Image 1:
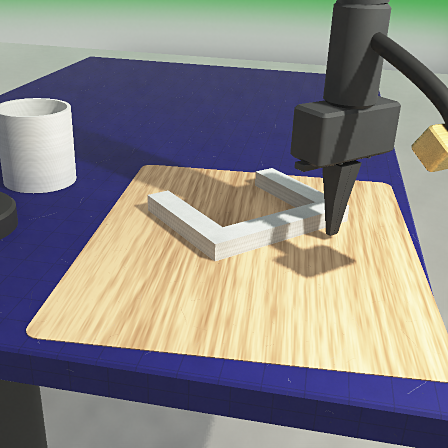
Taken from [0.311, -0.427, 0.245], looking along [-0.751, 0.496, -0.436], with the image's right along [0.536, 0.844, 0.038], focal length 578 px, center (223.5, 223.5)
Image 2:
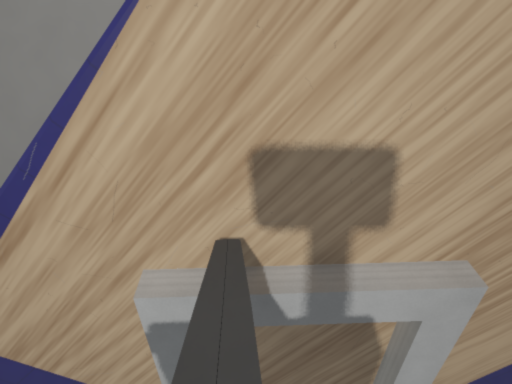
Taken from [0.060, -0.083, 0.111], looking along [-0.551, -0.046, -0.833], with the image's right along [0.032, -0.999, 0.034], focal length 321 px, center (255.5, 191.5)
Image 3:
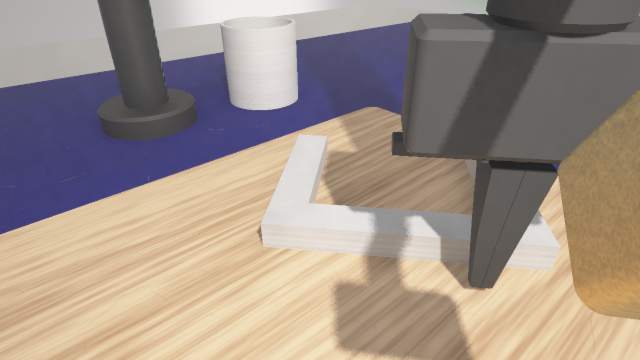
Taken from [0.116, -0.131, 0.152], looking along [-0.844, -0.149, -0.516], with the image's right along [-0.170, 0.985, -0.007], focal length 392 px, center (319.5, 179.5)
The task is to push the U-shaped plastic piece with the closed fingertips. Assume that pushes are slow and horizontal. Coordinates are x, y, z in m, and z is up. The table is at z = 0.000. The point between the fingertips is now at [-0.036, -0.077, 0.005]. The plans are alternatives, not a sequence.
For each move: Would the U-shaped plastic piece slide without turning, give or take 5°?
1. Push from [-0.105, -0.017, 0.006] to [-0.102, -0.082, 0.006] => Yes
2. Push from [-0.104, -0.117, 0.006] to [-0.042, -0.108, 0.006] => Yes
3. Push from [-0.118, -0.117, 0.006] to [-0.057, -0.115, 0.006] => Yes
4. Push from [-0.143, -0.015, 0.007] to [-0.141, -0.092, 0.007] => No
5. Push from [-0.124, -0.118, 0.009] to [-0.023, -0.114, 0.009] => Yes
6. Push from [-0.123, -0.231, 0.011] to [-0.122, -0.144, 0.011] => No
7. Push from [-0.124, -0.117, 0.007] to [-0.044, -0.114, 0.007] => Yes
